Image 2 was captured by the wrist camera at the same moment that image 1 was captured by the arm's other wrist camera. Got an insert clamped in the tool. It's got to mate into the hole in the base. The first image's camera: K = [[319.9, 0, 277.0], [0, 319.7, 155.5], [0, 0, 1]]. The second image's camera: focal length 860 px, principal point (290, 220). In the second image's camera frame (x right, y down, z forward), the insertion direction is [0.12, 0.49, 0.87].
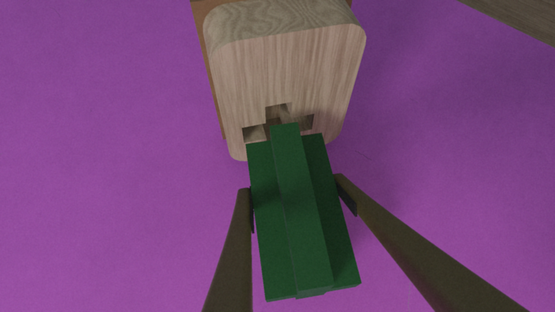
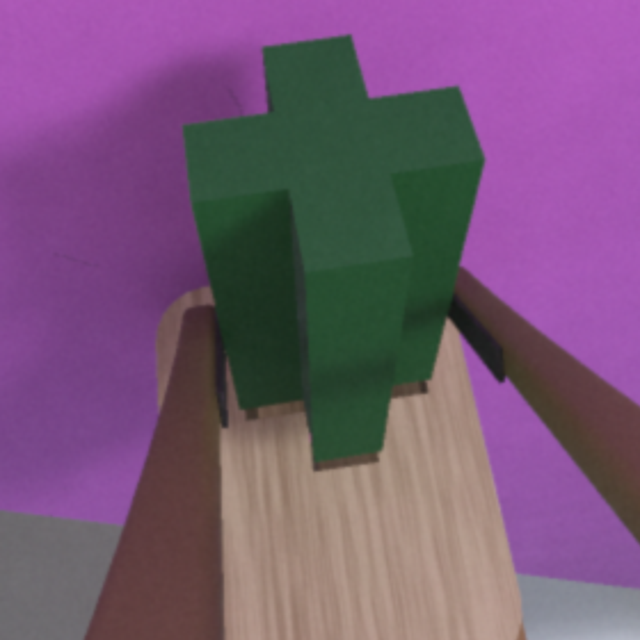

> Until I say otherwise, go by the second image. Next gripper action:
Swing the insert's tail end 5 degrees left and 3 degrees toward the camera, pivoting on its leading end. Roll it 2 degrees clockwise, as seen from its tail end. Shift the insert 1.5 mm away from the camera. Then guide it straight in.
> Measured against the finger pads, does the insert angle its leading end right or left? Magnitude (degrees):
0 degrees
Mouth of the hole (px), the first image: (278, 128)
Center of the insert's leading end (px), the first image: (283, 144)
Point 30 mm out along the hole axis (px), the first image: (295, 181)
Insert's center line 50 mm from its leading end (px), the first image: (305, 253)
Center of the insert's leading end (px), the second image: (330, 364)
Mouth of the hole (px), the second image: (332, 376)
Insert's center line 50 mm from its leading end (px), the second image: (330, 209)
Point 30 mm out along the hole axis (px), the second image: (318, 316)
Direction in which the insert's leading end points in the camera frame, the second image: [0.04, 0.56, 0.83]
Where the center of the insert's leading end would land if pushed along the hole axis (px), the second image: (334, 383)
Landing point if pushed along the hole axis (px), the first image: (278, 126)
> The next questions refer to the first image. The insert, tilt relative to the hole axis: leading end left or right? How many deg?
Right, 6 degrees
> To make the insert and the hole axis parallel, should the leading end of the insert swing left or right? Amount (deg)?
Left, 6 degrees
